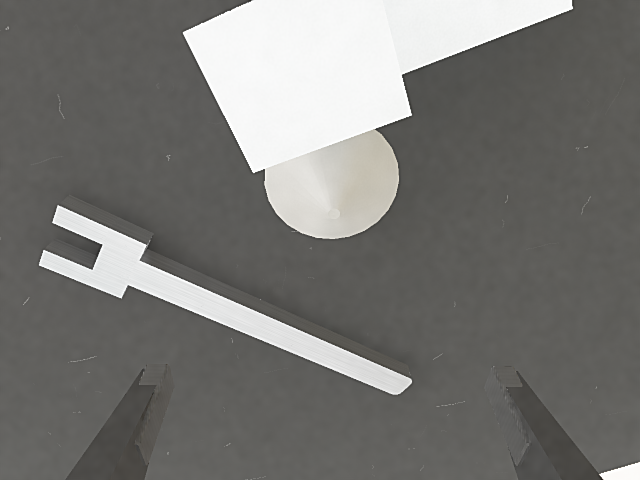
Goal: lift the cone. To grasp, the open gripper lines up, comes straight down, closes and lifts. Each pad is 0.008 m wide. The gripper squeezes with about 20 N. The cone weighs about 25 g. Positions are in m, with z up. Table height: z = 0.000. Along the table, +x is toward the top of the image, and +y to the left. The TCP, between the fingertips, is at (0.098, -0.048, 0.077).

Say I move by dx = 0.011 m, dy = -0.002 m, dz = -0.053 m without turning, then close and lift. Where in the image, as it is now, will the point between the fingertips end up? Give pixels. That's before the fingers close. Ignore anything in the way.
(331, 254)

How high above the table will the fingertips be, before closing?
0.025 m

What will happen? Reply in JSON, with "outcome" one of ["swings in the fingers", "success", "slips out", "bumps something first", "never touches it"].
{"outcome": "never touches it"}

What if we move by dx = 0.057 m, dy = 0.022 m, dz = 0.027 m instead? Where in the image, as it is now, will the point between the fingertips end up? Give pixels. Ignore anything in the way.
(226, 295)
